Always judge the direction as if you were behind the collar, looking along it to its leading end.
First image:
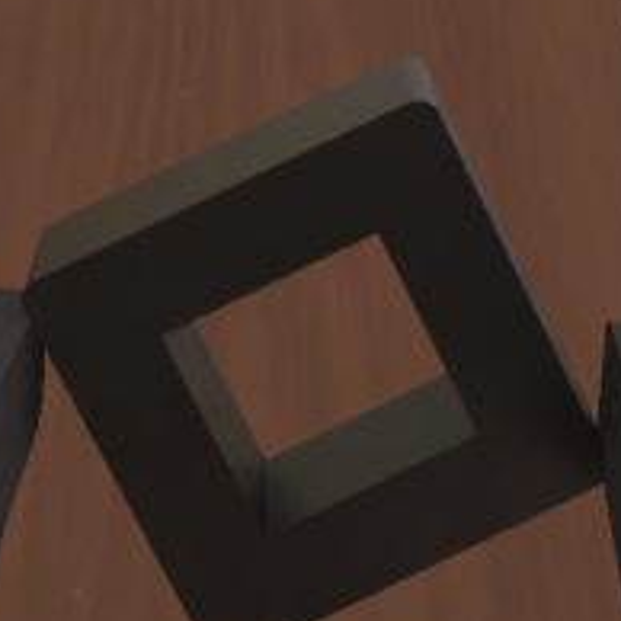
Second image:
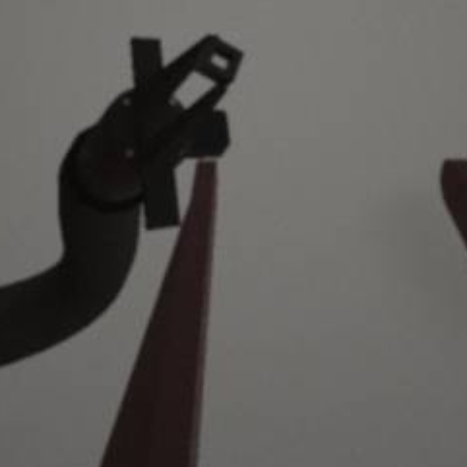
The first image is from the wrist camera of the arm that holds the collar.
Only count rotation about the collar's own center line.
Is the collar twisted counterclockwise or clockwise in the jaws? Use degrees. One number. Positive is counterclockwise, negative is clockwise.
29
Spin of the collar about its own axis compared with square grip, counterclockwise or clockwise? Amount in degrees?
Counterclockwise, 29°
